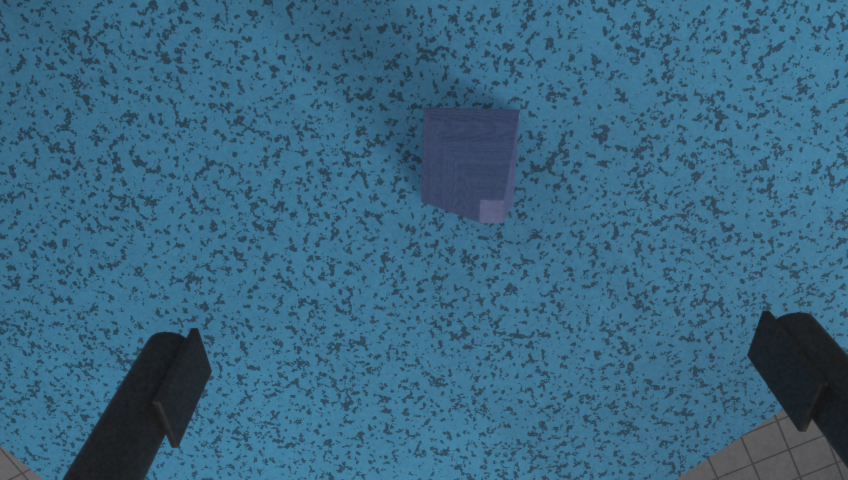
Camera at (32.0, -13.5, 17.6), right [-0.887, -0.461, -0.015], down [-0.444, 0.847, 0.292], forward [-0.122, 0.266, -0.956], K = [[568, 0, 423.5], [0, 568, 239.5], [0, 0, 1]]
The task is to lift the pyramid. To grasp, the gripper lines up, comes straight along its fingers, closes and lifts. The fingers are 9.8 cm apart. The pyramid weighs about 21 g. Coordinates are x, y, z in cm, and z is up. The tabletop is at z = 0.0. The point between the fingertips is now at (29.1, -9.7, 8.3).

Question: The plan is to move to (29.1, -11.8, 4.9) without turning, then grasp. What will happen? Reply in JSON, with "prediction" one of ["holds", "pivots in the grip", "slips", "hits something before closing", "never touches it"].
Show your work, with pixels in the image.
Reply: Open fingertips: (297, 202) and (731, 186)
Their height above the table: 4.9 cm
Way in: clear.
The fingers overlap it by 2.0 cm from their tips.
Width at the pads: 1.2 cm
Once gripped, the pads press on it about 10° from head-on.
Weight: about 21 g
Center of mass: (473, 168)
The pads can hold that.
Answer: {"prediction": "holds"}

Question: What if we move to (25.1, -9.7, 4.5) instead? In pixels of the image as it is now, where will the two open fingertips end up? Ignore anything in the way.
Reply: (410, 343) and (802, 332)

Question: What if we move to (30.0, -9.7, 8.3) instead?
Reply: (160, 329) and (713, 312)

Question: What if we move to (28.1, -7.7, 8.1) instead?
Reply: (223, 444) and (728, 431)

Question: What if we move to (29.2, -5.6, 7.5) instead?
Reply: (148, 478) and (610, 467)

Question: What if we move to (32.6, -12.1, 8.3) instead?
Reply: (55, 140) and (664, 116)
